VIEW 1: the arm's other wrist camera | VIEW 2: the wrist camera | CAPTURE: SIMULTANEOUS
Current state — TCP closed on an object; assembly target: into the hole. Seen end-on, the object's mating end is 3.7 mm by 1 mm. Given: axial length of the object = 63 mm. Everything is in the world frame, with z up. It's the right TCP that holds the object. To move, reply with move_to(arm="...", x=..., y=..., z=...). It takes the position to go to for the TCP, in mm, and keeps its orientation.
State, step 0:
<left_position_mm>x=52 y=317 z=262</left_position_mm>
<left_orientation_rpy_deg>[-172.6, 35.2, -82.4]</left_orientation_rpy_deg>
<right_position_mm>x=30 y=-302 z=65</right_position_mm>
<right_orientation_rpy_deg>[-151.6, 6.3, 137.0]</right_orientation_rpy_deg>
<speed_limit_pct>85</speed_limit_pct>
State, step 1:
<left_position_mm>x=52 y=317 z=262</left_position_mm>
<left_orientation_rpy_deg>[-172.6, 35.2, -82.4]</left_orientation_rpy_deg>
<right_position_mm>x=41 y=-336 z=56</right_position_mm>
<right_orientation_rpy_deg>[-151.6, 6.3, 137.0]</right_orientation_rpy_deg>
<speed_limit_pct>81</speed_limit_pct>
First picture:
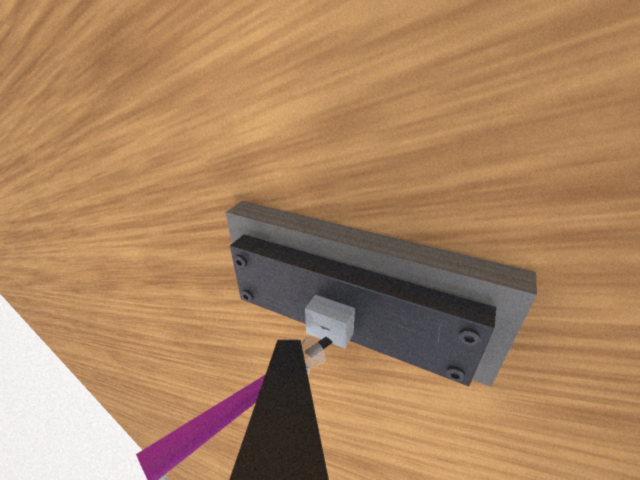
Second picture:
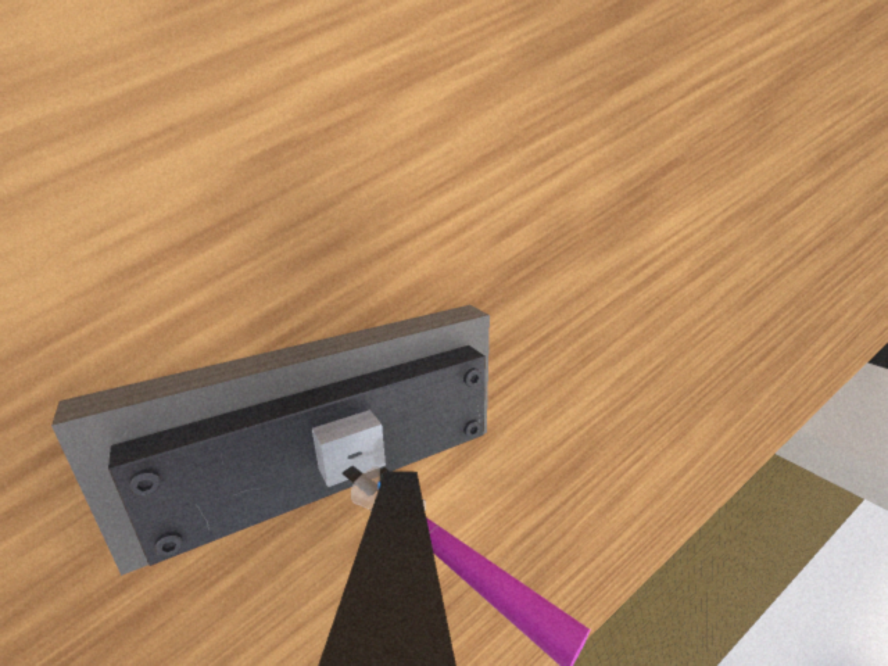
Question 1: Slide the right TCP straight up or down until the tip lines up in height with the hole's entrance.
move_to(arm="right", x=41, y=-336, z=52)
